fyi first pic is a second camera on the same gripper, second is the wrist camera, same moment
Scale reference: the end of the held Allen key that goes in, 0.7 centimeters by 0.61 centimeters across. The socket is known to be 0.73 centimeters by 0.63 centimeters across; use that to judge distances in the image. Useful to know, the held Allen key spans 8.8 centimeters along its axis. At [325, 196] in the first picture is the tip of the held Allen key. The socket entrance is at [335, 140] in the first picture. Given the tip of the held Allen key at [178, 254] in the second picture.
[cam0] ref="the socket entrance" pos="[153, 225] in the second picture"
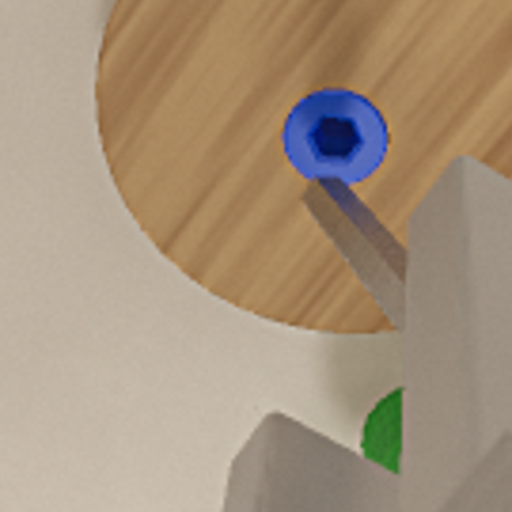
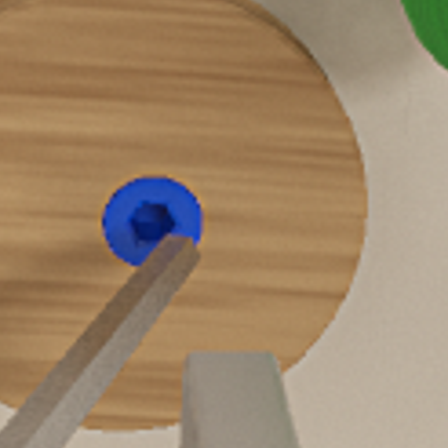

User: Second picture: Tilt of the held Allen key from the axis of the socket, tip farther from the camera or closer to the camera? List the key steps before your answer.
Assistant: Tip at [178, 254]
50 mm back along its center line: [77, 382]
If it were straight, that would be at [209, 435]
The difference has a component of 60.4 px closer to the camera
At about 7.48 px/mm, that's 60.4 / 7.48 = 8.1 mm
Its tail end leans asin(8.1 / 50) = 9° that way, so its tip points farther from the camera
Answer: farther

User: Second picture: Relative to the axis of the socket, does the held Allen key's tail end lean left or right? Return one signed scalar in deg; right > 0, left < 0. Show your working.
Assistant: Tip at [178, 254]
50 mm back along its center line: [77, 382]
If it were straight, that would be at [209, 435]
The difference has a component of 121.4 px left
At about 8.7 px/mm, that's 121.4 / 8.7 = 14.0 mm
Its tail end leans asin(14.0 / 50) = 16° that way, so its tip points right
Answer: -16

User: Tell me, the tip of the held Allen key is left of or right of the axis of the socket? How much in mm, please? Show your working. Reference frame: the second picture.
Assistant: Tip at [178, 254], socket at [153, 225]
Gap along the axis ≈ 13.0 mm
Pushed straight in, it lands at [172, 219]
Its miss has a component of 20.0 px right
Scale that way ≈ 6.5 px/mm
Offset = 20.0 / 6.5 = 3.1 mm
Answer: right, 3.1 mm
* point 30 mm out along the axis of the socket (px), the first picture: [321, 231]
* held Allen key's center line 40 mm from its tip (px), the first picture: [391, 277]
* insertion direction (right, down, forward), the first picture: [0.00, -0.55, 0.84]
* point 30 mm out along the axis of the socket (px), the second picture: [165, 313]
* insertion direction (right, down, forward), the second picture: [0.00, -0.55, 0.84]
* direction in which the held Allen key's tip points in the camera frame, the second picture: [0.30, -0.43, 0.85]
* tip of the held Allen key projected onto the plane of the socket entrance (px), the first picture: [330, 158]

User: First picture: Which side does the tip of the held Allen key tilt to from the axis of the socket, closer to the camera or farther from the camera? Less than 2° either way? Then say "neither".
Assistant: farther
